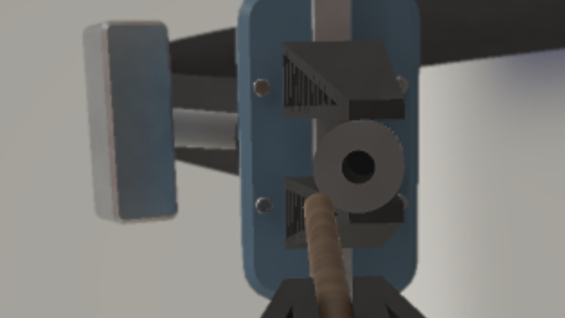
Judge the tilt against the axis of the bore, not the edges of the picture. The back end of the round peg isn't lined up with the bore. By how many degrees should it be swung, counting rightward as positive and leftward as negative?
-7°
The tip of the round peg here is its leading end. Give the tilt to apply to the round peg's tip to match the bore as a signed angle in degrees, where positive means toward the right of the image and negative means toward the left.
+7°
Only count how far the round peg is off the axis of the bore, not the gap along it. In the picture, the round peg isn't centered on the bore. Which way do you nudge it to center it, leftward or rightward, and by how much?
Rightward, 6.3 mm
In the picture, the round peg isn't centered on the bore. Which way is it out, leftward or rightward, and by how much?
Leftward, 6.3 mm
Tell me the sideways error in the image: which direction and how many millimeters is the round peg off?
Left, 6.3 mm
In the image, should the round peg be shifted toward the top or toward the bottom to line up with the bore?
Toward the top
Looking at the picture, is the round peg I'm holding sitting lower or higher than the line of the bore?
lower
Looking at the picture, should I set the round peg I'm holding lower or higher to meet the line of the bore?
higher
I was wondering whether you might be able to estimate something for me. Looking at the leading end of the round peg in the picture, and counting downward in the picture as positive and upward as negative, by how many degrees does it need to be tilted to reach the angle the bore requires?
+13°
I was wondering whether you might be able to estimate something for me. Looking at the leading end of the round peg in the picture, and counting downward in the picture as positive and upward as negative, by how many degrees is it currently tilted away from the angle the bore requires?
-13°
